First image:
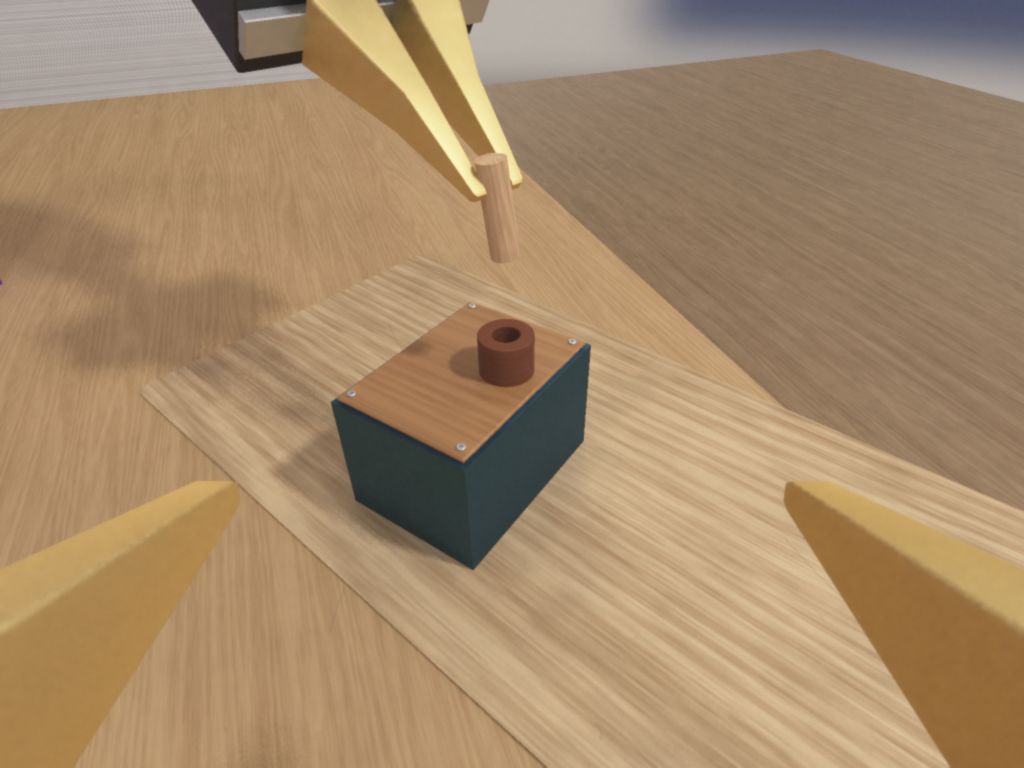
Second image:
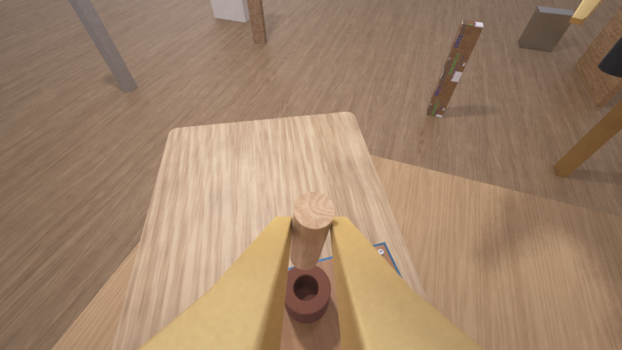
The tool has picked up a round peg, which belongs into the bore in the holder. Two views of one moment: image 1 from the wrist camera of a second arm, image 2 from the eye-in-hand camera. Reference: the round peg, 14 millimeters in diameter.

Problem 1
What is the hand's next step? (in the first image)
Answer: Tilt the round peg's rear end 7° right, pivoting on its bottom. Move the round peg 0.8 mm left and 0.9 mm away from the camera. Then push it straight in.
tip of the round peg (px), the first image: (505, 256)
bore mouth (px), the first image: (505, 333)
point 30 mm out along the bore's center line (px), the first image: (504, 281)
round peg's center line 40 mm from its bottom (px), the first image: (492, 171)
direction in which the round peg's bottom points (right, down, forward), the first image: [0.13, 0.78, 0.62]
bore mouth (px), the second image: (306, 287)
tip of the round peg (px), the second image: (304, 254)
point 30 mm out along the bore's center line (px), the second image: (305, 268)
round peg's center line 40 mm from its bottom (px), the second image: (312, 216)
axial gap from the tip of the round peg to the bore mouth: 43.9 mm
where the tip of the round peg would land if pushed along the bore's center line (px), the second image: (306, 285)
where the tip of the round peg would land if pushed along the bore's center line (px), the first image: (507, 334)
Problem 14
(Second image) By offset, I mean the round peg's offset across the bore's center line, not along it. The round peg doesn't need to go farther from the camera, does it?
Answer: No, it doesn't.
